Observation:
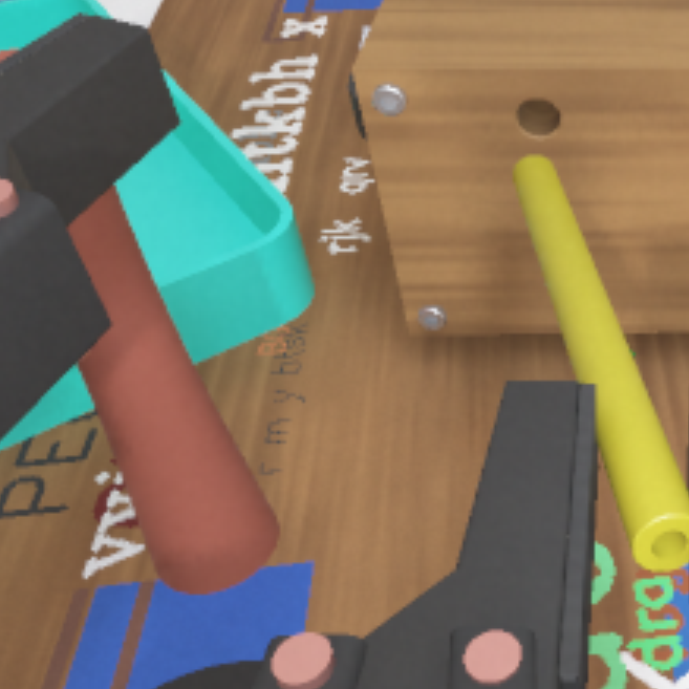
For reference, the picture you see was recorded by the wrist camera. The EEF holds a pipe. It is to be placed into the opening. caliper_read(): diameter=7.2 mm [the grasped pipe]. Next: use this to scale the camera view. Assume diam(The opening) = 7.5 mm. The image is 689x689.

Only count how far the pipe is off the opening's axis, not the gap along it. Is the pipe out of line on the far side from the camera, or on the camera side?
On the far side from the camera, 3 mm.
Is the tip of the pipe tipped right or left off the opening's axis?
left
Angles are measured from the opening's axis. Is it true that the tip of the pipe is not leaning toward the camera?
Yes
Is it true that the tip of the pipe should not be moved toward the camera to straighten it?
No
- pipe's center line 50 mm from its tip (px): [588, 325]
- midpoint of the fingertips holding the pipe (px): [643, 425]
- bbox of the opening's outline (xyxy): [517, 100, 559, 137]
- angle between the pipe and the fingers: 17.1 degrees
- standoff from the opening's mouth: 14 mm
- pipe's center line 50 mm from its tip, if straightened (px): [501, 388]
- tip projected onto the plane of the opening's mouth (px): [540, 132]
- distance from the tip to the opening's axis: 3 mm
